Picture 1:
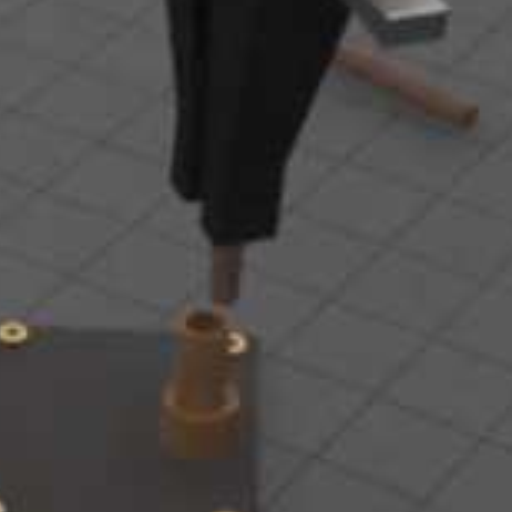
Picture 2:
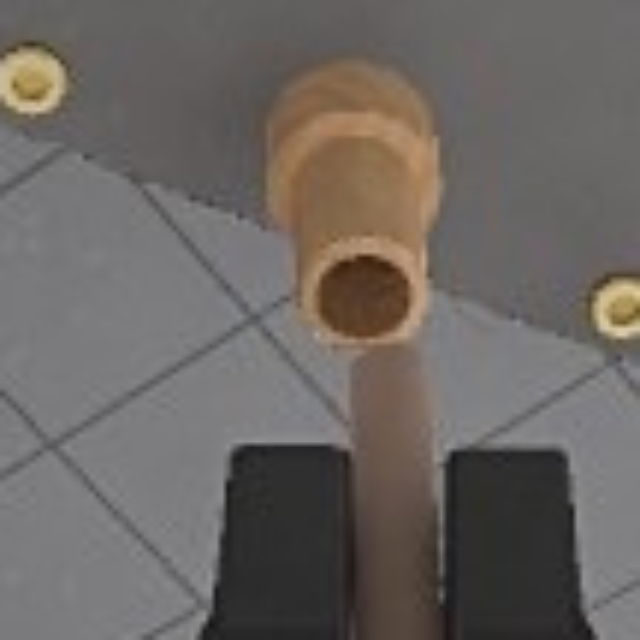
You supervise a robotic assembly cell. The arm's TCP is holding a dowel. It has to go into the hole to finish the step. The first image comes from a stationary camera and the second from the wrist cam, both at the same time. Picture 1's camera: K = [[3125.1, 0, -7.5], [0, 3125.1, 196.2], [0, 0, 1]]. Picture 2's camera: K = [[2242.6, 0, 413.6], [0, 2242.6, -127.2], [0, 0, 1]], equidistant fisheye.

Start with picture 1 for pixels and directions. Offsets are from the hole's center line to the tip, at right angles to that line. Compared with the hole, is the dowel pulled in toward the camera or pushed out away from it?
Pushed out
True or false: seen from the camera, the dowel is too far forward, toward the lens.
False
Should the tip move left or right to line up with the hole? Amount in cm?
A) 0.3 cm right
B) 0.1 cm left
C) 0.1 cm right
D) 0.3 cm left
D
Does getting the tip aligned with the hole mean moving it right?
No
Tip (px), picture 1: (223,295)
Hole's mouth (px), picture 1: (204,323)
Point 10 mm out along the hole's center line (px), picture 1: (206,275)
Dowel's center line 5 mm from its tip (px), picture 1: (225,272)
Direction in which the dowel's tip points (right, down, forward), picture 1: [-0.03, 0.82, 0.57]
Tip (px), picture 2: (389,375)
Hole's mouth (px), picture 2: (363,297)
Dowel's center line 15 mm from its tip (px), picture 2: (393,502)
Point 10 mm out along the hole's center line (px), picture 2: (370,373)
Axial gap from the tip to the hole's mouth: 0.4 cm
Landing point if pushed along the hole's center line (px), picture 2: (386,347)
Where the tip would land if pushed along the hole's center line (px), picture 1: (222,313)
